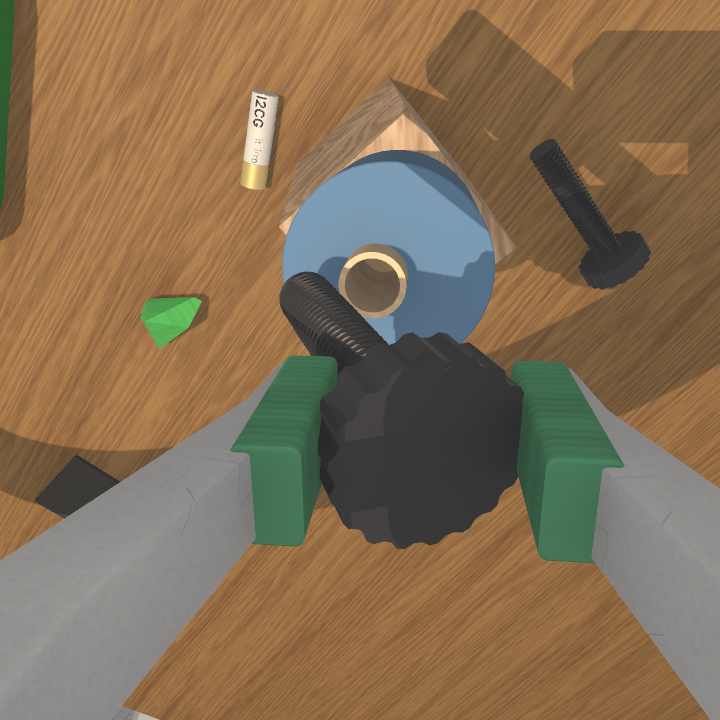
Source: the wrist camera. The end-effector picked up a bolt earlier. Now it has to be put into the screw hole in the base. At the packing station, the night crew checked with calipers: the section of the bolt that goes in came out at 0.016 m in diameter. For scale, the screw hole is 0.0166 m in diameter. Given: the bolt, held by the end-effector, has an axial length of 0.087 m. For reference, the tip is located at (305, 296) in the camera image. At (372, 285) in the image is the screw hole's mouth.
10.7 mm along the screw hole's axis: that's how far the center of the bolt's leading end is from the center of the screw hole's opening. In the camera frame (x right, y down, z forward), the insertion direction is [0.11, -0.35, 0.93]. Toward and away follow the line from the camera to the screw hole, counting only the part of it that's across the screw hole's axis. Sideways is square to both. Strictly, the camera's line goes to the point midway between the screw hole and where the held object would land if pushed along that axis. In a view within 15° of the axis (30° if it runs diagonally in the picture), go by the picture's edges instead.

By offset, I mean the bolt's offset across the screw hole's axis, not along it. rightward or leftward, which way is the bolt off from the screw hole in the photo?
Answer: leftward
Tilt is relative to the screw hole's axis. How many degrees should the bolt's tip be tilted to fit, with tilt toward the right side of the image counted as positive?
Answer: 24°
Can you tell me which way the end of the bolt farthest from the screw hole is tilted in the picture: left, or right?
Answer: Right
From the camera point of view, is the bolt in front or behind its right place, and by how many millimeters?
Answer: Behind, 9.0 mm
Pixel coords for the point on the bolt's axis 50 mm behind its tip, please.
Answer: (363, 369)
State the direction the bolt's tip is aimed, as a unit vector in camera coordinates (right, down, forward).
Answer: [-0.32, -0.40, 0.86]
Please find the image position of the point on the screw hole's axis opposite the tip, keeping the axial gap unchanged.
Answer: (369, 295)
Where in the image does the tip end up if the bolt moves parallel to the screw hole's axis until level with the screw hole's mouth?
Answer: (311, 287)
